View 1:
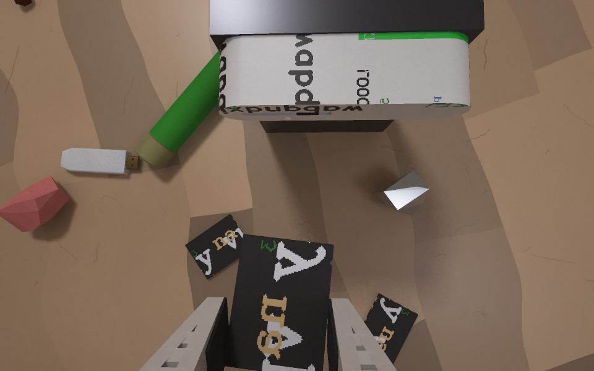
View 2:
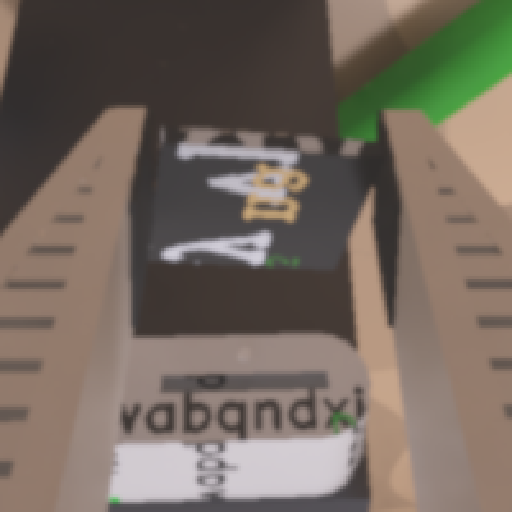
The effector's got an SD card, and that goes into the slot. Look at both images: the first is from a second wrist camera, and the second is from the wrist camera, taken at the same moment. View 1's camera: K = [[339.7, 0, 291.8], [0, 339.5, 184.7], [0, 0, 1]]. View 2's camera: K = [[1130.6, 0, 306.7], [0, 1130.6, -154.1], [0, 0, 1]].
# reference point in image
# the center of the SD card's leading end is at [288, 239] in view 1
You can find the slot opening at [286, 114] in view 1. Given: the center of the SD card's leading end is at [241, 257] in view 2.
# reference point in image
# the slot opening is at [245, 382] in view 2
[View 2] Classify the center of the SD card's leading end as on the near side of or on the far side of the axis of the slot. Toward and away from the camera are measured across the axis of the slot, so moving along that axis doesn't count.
near side
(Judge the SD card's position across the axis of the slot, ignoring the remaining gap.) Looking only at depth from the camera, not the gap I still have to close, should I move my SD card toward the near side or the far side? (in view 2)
Toward the far side.
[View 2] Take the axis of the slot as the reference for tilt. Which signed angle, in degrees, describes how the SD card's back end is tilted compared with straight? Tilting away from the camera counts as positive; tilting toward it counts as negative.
-11°
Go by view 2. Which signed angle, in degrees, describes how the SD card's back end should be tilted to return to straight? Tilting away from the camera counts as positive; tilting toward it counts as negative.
+11°
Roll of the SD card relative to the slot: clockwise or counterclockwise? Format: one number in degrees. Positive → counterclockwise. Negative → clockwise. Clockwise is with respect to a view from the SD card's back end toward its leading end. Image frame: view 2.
-1
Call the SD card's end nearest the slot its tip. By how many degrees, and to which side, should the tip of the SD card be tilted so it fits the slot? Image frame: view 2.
6° to the right
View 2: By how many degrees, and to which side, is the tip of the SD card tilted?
6° to the left
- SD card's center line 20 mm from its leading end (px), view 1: [278, 319]
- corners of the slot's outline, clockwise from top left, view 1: [241, 113], [331, 112], [330, 114], [243, 115]
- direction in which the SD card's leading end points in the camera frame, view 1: [0.12, -0.96, 0.25]
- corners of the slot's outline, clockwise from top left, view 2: [161, 375], [327, 371], [328, 388], [160, 393]
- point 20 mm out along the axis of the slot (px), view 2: [246, 308]
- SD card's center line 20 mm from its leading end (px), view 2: [260, 190]
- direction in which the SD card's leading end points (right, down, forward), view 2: [-0.15, 0.65, 0.74]
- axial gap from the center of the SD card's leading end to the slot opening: 34 mm
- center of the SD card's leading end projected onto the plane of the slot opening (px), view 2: [240, 391]
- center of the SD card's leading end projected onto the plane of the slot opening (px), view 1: [288, 112]
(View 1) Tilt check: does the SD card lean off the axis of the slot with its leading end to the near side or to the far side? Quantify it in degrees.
far side, 11 degrees
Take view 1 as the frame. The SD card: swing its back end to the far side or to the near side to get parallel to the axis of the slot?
far side
